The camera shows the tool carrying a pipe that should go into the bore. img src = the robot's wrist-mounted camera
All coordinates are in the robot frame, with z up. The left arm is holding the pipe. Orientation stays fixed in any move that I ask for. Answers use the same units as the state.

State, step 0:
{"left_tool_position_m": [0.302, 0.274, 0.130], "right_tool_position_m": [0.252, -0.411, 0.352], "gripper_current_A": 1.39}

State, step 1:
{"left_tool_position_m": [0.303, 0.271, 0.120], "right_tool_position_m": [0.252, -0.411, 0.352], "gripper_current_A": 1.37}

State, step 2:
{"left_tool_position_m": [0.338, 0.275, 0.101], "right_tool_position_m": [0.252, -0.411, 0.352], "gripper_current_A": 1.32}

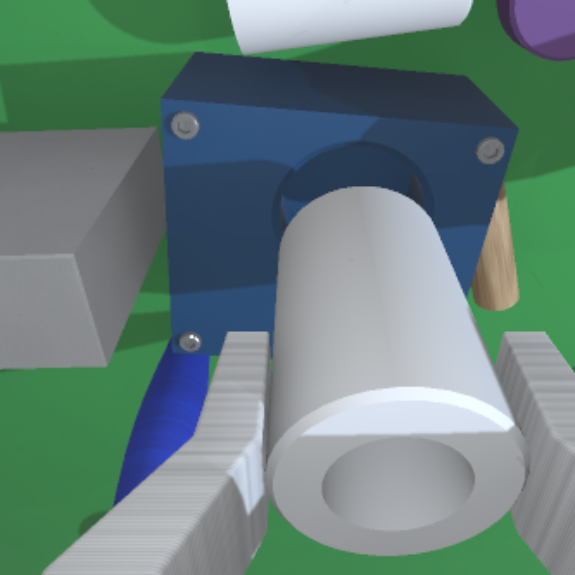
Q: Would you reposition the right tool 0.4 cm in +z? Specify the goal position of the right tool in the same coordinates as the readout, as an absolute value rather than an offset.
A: [0.252, -0.411, 0.356]
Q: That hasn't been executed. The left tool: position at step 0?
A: [0.302, 0.274, 0.130]
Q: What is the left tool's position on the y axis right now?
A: 0.275
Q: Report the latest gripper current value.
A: 1.32 A
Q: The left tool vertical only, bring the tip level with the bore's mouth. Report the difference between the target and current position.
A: [0.000, 0.000, -0.018]
